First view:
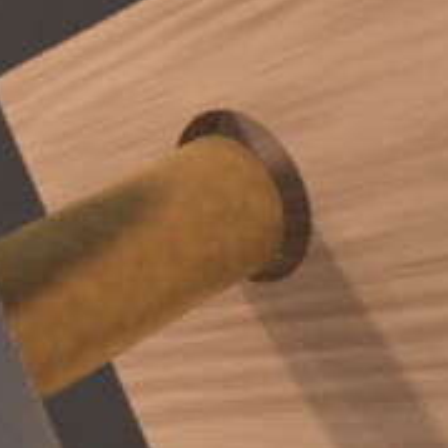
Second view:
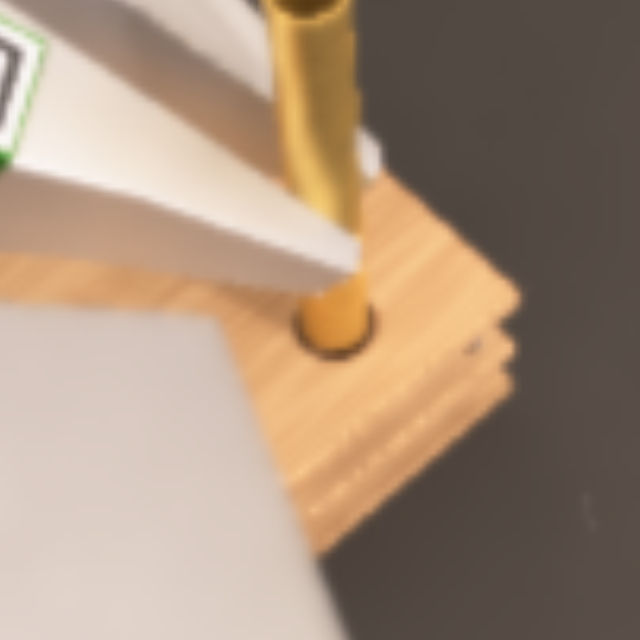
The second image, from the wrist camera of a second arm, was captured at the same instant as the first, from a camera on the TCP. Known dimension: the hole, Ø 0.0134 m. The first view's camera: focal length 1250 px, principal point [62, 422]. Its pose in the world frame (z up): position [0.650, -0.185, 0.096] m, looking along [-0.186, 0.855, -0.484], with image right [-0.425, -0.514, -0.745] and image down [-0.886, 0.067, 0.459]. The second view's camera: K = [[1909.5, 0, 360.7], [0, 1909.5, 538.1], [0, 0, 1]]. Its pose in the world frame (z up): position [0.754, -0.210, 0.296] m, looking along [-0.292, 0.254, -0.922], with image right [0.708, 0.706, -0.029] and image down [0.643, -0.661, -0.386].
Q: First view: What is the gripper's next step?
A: It's lined up and straight, so push it straight in.
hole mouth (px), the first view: [239, 198]
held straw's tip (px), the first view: [228, 204]
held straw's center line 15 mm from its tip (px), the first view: [75, 289]
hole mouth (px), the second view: [335, 323]
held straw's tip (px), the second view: [334, 319]
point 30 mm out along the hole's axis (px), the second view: [326, 219]
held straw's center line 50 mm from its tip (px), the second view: [318, 132]
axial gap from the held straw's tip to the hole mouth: 1.2 mm
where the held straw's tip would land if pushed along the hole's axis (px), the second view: [335, 323]
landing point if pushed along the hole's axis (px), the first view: [239, 198]
